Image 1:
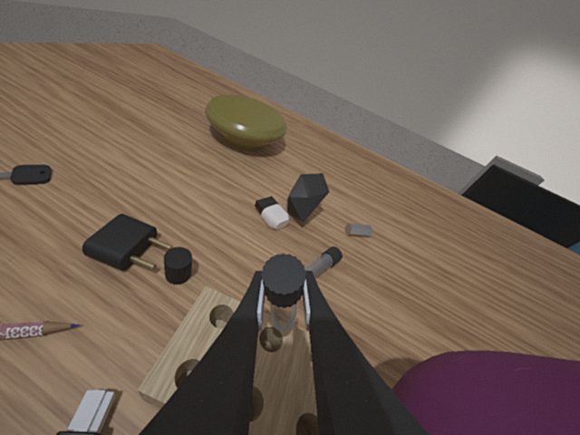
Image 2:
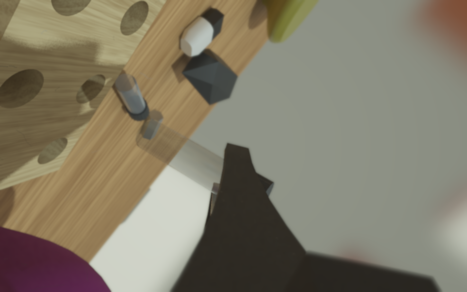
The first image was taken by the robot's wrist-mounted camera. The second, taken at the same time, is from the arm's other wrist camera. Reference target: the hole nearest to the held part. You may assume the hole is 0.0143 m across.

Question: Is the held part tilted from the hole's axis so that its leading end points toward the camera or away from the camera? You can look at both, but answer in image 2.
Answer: Away
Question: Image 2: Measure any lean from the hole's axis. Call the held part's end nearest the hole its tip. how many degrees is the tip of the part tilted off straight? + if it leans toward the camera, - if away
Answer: -16°
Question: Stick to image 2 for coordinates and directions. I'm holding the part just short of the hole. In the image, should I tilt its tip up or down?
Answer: Up
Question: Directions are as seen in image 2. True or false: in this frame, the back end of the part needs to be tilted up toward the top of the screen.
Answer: False
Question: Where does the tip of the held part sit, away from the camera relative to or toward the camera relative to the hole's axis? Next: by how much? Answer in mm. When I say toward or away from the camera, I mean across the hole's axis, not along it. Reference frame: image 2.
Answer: 0.0 mm
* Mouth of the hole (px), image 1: [271, 338]
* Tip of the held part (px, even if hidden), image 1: [283, 319]
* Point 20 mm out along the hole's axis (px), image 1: [280, 325]
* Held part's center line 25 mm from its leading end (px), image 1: [283, 301]
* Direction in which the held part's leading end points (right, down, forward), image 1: [0.00, 0.63, 0.77]
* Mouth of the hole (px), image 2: [91, 89]
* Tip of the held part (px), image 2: [146, 132]
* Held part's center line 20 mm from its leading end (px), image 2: [187, 157]
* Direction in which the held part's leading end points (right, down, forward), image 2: [-0.84, -0.46, 0.28]
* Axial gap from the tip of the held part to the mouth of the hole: 27.3 mm
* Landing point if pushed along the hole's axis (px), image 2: [92, 88]
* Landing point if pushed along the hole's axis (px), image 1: [270, 338]
